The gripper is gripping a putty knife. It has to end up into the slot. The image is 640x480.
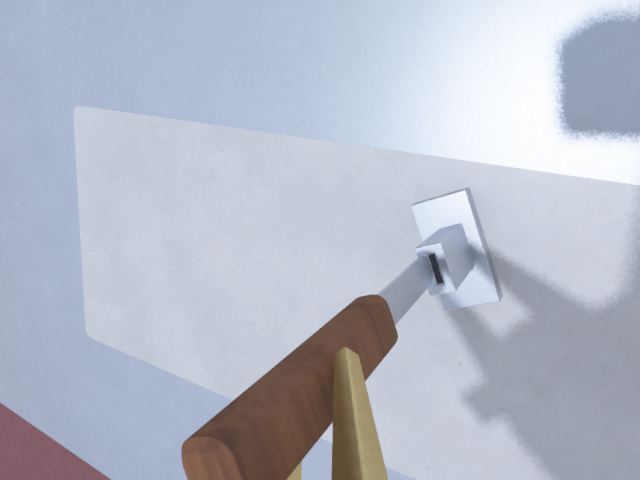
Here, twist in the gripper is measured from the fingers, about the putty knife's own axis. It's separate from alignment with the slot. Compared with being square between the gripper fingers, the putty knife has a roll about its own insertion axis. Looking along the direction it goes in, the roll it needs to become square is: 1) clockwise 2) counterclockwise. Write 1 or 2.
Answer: 2
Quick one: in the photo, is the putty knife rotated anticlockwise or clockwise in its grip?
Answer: It's rotated clockwise in its grip.
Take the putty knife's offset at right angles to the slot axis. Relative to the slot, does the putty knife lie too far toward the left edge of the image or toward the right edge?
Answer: It lies too far toward the left edge.
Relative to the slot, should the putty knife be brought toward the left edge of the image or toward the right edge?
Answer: It should be brought toward the right edge.
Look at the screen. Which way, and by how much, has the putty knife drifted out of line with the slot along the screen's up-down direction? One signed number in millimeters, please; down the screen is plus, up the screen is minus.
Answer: -2 mm
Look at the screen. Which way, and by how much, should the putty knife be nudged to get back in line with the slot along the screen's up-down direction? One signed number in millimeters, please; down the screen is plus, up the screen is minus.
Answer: +2 mm
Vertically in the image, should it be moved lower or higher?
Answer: Lower
